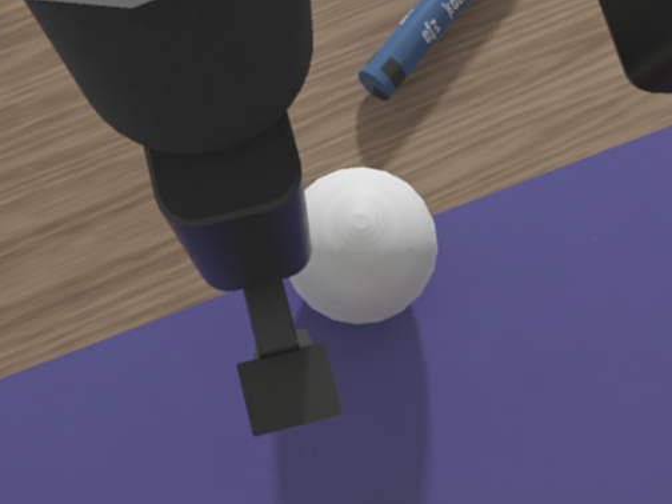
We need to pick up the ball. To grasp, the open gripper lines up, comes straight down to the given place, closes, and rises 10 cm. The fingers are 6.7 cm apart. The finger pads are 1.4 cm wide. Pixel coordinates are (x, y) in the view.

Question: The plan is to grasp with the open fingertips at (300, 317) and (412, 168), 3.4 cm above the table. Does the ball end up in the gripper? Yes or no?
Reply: Yes
